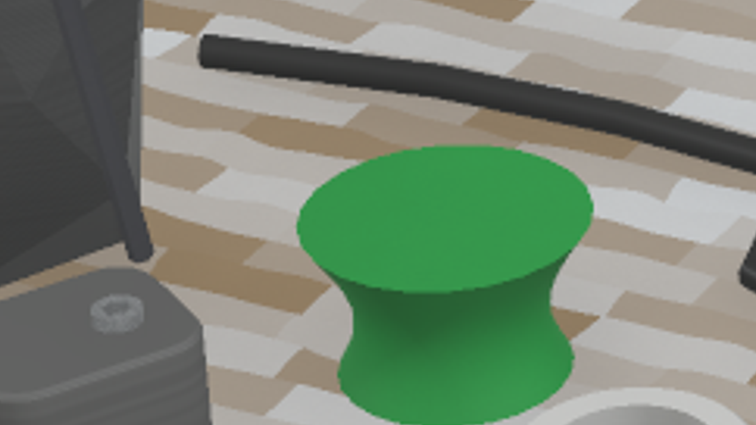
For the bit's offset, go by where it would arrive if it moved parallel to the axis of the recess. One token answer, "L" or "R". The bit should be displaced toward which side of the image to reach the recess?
L
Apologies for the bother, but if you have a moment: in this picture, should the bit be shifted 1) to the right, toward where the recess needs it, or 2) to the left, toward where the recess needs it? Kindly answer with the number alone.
2
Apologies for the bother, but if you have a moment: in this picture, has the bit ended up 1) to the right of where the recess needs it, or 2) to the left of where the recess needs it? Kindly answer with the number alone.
1
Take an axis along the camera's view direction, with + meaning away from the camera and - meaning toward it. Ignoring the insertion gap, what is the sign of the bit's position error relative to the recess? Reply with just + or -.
+
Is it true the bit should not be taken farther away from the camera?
Yes
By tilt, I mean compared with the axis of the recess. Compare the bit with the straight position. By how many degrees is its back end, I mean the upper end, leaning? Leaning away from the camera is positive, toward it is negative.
-3°
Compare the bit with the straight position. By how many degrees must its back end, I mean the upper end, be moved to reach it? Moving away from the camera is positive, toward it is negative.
+3°
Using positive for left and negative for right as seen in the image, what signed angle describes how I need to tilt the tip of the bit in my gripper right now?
9°
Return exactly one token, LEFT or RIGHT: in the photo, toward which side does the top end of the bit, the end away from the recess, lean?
LEFT
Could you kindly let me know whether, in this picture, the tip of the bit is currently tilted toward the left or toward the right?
The tip is tilted toward the right.
